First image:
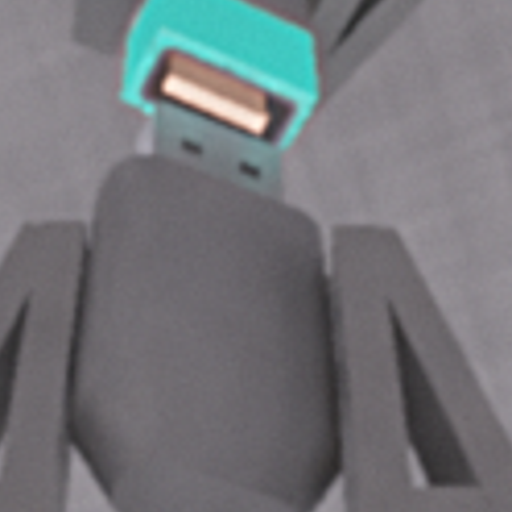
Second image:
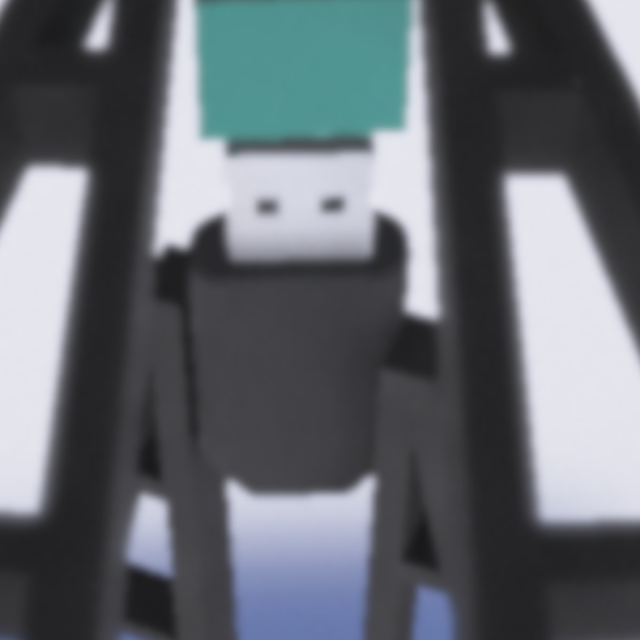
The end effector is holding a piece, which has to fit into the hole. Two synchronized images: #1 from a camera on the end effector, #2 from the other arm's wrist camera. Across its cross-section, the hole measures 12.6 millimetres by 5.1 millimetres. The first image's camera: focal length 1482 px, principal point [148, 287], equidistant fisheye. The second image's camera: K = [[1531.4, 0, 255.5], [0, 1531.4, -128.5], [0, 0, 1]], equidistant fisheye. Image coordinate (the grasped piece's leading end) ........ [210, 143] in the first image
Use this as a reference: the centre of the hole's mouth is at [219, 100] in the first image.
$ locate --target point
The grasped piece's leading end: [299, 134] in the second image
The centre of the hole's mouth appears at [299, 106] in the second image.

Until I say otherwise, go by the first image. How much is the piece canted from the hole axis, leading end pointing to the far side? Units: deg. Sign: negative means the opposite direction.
0

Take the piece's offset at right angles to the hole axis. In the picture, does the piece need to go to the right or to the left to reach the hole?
It needs to go to the right.

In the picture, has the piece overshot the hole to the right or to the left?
It has overshot to the left.

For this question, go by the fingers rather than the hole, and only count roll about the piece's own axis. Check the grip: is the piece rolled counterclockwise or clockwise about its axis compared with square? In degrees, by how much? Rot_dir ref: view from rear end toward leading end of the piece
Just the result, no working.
Clockwise, 24 deg

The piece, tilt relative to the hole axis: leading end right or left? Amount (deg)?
0 deg

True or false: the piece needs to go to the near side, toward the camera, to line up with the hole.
True

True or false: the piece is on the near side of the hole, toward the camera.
False
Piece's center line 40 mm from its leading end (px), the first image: [206, 464]
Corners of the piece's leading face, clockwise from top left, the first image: [157, 98], [283, 148], [261, 187], [137, 139]
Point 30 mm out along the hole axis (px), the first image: [218, 305]
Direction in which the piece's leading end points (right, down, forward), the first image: [0.04, -0.60, 0.80]
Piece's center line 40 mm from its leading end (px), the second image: [299, 445]
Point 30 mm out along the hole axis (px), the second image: [298, 365]
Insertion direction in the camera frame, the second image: [-0.01, -0.87, -0.50]
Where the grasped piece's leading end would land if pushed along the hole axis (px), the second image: [299, 90]
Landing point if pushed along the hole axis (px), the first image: [210, 118]
